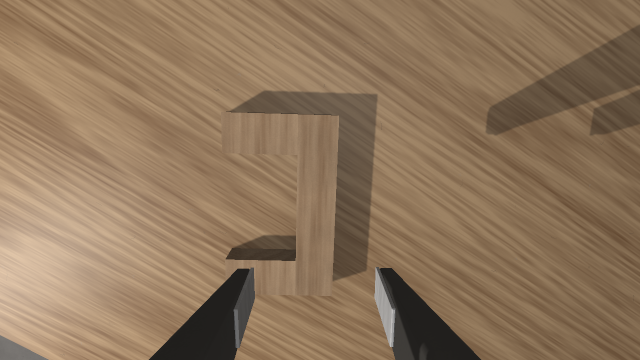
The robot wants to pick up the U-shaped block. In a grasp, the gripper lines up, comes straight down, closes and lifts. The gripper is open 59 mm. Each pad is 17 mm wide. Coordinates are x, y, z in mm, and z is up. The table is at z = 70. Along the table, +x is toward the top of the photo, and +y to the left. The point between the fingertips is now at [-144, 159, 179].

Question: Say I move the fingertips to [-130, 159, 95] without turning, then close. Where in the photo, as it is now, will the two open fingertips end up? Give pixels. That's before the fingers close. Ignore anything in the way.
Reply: [273, 206] and [355, 206]

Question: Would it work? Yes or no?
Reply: No
